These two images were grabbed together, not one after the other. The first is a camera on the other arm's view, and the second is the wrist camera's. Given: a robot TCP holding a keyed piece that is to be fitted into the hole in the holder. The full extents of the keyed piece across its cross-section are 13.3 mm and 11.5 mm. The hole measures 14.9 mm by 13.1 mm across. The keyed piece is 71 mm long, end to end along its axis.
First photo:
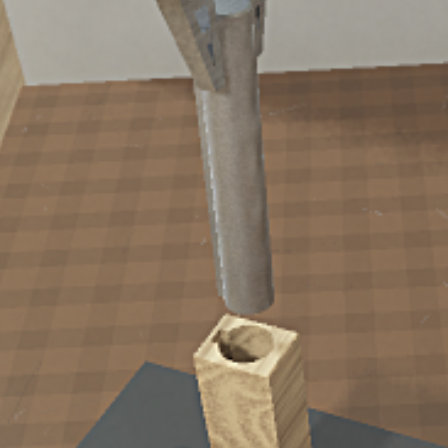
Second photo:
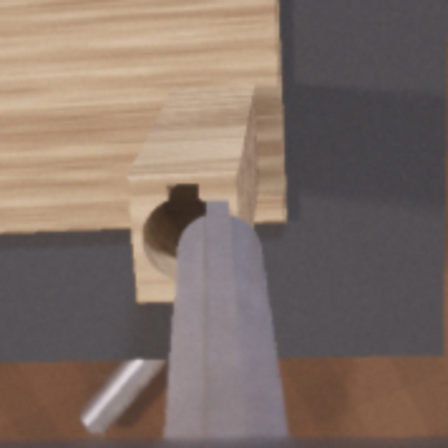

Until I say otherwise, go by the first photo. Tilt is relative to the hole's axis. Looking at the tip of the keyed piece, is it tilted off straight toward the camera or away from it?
Toward

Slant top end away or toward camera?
toward

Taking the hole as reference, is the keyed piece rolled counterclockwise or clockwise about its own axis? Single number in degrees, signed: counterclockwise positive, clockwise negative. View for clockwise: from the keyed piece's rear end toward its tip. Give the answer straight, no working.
-2

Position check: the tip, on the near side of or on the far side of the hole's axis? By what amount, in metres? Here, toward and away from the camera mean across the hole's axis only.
Far side, 0.005 m

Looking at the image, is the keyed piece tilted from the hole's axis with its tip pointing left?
Yes

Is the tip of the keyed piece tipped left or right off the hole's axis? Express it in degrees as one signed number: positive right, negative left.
-2

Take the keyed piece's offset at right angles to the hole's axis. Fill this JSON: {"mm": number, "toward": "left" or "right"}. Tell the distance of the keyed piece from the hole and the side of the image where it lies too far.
{"mm": 2, "toward": "right"}

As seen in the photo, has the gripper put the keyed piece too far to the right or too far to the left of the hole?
It has put it too far to the right.
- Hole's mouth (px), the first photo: (246, 343)
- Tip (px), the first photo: (249, 301)
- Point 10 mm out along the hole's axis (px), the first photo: (241, 311)
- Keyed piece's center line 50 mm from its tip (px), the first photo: (231, 104)
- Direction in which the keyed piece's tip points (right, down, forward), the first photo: [0.02, 0.77, 0.63]
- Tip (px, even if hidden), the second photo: (219, 252)
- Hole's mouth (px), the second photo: (186, 239)
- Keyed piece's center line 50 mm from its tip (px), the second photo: (225, 420)
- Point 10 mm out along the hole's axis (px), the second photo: (179, 263)
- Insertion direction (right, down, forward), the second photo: [0.17, -0.35, 0.92]
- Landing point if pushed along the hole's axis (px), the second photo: (223, 232)
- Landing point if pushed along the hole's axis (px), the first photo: (253, 328)

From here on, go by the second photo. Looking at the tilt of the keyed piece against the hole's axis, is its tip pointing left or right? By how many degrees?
Left, 4°

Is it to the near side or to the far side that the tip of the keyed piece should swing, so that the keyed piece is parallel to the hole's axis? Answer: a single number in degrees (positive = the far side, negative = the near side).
-1

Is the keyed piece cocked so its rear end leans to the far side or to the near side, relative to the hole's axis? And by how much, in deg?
Near side, 1°
